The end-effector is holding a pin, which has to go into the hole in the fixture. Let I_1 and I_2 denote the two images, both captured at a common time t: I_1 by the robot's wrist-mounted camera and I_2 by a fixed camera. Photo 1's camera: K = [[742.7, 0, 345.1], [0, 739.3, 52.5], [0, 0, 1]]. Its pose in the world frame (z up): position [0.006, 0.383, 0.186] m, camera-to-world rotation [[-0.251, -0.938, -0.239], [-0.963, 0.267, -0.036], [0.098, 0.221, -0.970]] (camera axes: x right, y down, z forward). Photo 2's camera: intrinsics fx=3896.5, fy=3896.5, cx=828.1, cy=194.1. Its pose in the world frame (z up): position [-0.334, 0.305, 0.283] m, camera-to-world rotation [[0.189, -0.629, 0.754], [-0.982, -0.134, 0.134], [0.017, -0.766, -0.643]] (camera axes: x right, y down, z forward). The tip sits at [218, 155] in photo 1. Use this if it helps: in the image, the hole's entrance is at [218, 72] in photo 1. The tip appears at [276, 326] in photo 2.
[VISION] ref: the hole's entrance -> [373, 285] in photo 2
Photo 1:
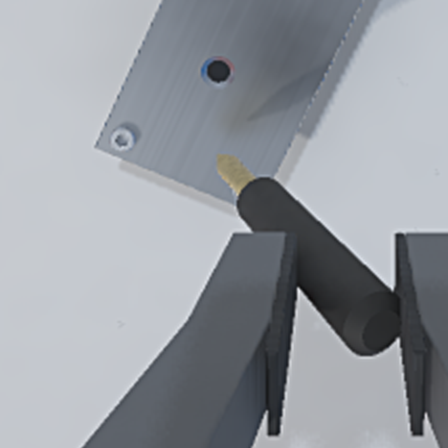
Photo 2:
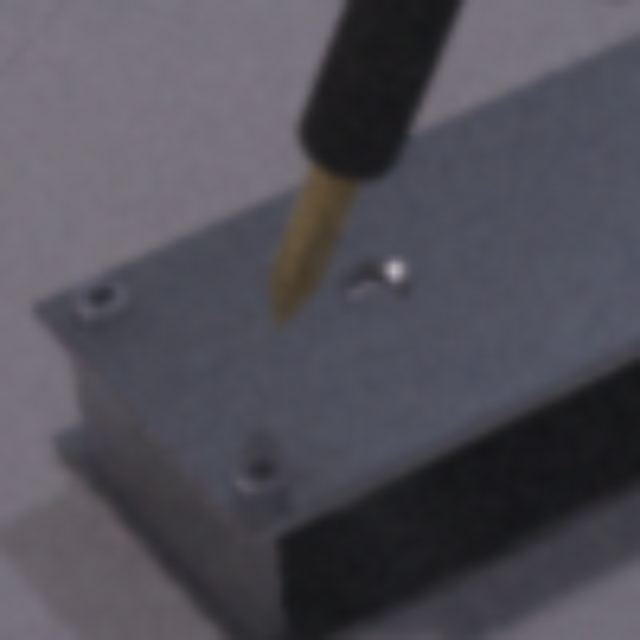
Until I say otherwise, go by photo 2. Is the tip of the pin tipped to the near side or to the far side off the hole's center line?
far side
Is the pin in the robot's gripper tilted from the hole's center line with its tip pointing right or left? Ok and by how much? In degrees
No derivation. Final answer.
left, 17°
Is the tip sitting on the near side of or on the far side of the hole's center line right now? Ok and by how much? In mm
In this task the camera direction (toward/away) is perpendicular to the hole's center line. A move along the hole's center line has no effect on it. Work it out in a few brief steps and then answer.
Photo 2: tip at [276, 326], hole at [373, 285]
Photo 1: tip at [218, 155], hole at [218, 72]
Let g be the gap along the axis, d the offset away from photo 2's camera, and s the offset to the right in photo 2
s ≈ -10.4 mm
In photo 2 it looks -3.4 mm out along the axis: 0.75 g + 0.66 d + 0.01 s = -3.4
In photo 1 it looks 19.2 mm out along the axis: 0.26 g - 0.6 d - 0.76 s = 19.2
Solving: g = 8.8 mm, d = -15.0 mm
Answer: near side, 15.0 mm
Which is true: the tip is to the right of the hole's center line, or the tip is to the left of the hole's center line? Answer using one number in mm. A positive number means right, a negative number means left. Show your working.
Tip at [276, 326], hole at [373, 285]
Gap along the axis ≈ 8.8 mm
Pushed straight in, it lands at [282, 389]
Its miss has a component of 99.6 px left
Scale that way ≈ 9.56 px/mm
Offset = 99.6 / 9.56 = 10.4 mm
Answer: -10.4
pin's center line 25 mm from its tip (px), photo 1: [252, 192]
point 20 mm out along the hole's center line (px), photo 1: [211, 94]
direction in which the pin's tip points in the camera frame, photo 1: [-0.44, -0.19, 0.88]
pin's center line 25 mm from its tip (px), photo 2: [336, 173]
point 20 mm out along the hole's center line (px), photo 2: [362, 140]
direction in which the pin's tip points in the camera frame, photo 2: [-0.34, 0.62, 0.71]
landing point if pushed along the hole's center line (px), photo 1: [220, 142]
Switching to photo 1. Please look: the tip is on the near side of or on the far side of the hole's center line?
far side
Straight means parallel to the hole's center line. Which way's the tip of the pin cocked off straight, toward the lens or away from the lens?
Away
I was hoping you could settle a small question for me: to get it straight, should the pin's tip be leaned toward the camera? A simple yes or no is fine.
Yes
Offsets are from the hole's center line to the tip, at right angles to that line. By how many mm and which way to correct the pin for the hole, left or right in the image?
4.4 mm left
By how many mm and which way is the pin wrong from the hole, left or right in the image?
4.4 mm right
